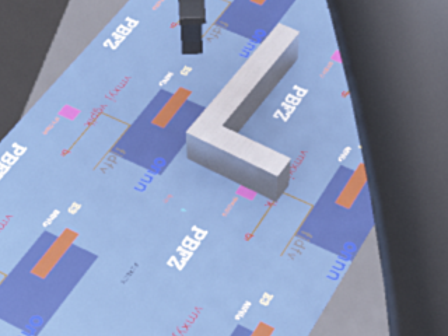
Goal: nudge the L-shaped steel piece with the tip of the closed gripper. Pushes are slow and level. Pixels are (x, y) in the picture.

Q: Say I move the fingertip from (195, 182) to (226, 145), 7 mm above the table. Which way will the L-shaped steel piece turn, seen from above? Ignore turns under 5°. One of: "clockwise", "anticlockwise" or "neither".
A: neither
